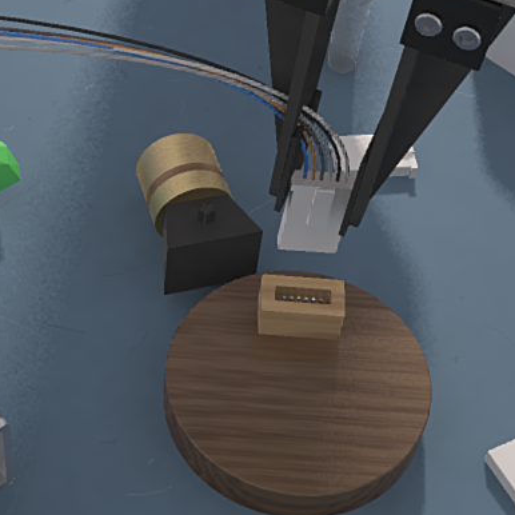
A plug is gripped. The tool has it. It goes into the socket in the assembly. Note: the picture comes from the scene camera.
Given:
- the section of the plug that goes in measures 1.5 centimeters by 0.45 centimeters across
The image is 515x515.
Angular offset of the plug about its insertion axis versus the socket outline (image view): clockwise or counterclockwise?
counterclockwise
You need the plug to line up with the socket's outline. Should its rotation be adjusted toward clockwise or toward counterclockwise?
It should be adjusted toward clockwise.
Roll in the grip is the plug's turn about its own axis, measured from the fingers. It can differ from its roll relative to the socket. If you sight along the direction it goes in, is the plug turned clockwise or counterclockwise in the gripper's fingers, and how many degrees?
Counterclockwise, 22 degrees
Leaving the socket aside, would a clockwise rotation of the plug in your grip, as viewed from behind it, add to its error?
No
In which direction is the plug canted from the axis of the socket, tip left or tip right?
left
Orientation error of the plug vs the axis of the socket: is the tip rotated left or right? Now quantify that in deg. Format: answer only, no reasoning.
left, 3 deg
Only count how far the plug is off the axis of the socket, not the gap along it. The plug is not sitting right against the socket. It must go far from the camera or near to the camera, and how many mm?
Far from the camera, by 4.8 mm.
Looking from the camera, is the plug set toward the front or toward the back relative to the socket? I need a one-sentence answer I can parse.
It is set toward the front.
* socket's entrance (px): (303, 295)
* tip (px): (306, 245)
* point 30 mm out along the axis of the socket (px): (317, 225)
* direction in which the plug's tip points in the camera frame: [-0.11, 0.62, 0.78]
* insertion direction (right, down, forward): [-0.06, 0.62, 0.78]
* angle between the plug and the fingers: 0 deg
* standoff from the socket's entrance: 27.2 mm
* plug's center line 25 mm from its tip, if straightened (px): (319, 180)
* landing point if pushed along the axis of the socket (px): (293, 307)
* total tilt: 3 deg
